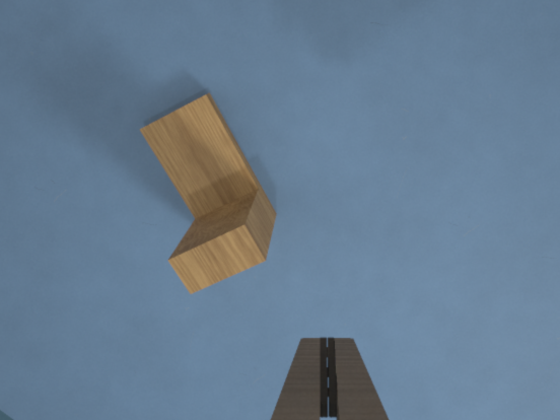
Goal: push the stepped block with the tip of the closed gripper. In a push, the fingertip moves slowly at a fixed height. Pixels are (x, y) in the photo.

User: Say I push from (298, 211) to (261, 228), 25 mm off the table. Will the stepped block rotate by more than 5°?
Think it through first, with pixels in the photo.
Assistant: In the photo, it goes mostly left.
The center of mass is at (220, 212).
The push's line passes below the center of mass.
Pushing left, below the center of mass, turns it clockwise.
Answer: Yes
